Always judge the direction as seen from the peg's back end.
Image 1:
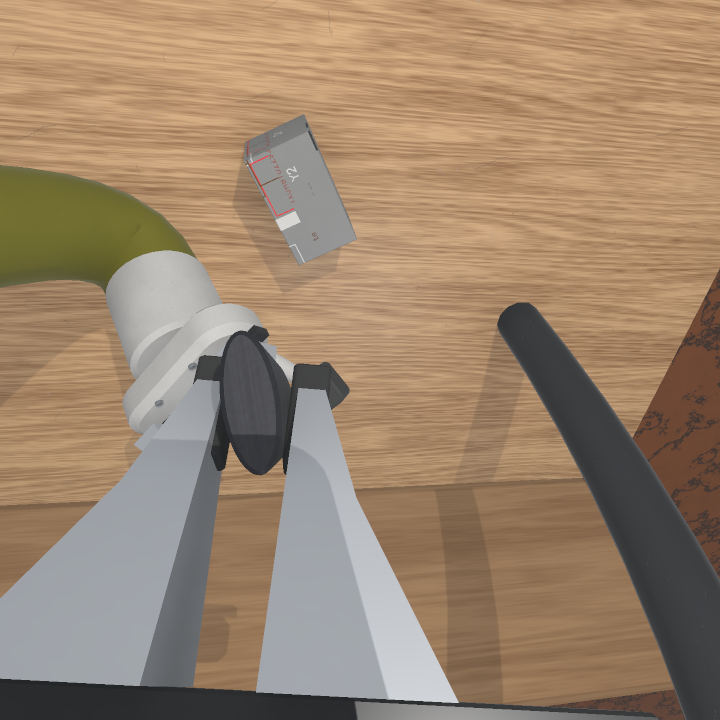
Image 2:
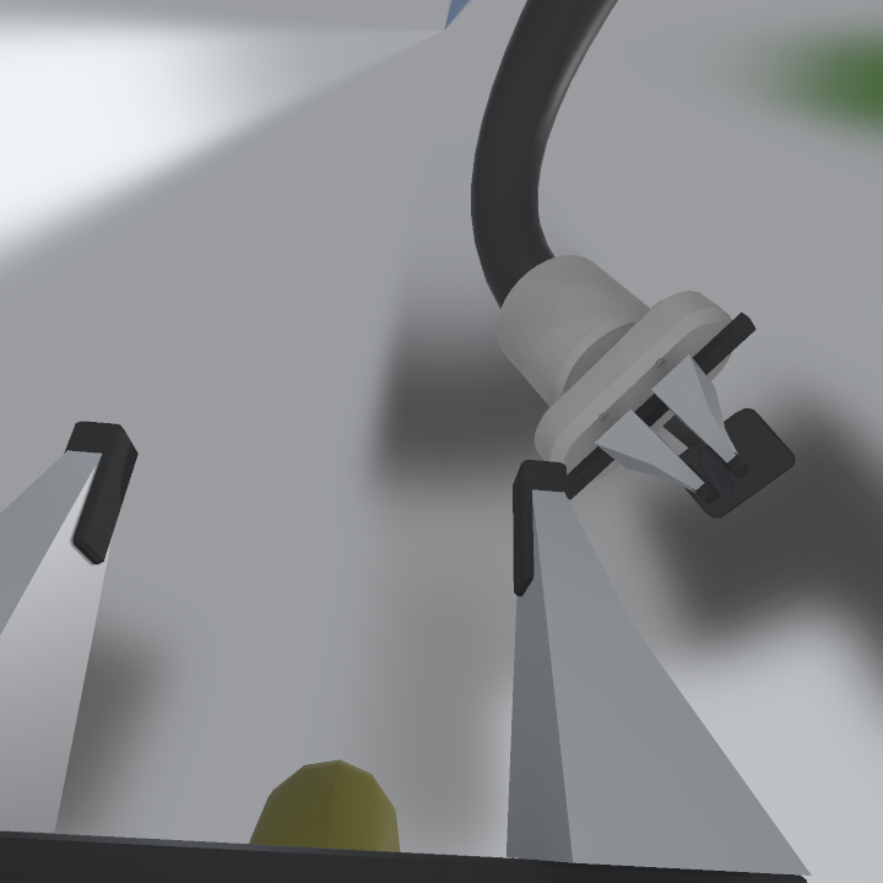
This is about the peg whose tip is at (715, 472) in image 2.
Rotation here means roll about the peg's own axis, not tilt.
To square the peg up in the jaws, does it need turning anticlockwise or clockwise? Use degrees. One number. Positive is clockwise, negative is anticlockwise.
14
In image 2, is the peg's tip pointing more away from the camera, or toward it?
toward
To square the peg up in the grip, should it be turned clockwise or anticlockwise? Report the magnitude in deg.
14° clockwise
